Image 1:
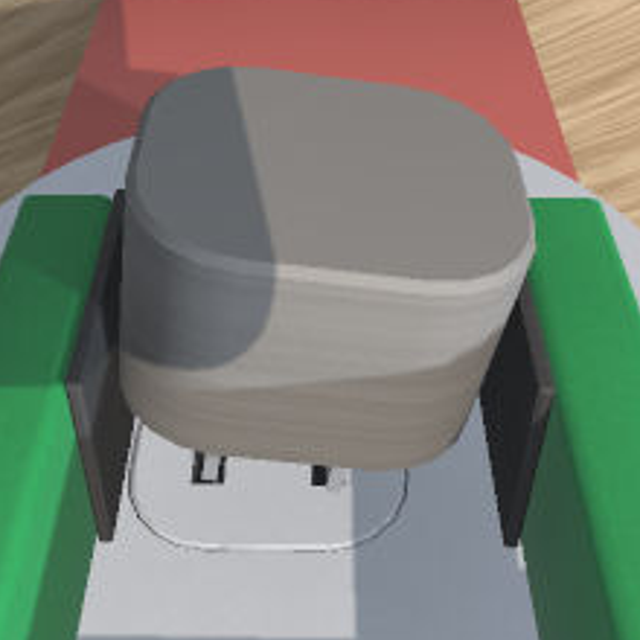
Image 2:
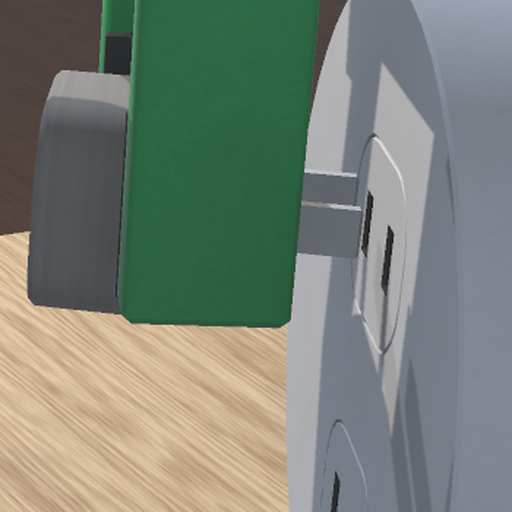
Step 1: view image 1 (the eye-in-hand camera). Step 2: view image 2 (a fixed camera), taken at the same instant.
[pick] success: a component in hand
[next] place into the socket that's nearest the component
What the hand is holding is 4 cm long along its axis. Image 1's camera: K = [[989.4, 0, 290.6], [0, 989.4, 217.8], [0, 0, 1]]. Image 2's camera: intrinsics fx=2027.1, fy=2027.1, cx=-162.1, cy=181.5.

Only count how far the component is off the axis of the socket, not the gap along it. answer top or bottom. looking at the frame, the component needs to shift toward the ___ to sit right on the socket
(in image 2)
bottom
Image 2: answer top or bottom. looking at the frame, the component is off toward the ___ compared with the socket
top
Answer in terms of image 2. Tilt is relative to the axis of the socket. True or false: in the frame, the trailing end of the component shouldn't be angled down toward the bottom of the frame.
False
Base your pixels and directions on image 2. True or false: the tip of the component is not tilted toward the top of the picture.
True
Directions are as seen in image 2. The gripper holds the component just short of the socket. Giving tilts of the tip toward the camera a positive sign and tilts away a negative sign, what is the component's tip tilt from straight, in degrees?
+7.6°
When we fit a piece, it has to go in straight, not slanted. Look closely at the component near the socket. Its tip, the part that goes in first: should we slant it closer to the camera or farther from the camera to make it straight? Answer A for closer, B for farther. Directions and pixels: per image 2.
B
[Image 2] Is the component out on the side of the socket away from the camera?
No
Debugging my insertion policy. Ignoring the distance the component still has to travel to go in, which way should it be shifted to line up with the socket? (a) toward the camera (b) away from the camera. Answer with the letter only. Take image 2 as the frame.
b
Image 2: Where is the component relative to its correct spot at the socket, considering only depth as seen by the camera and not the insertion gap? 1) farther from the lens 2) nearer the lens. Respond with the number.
2
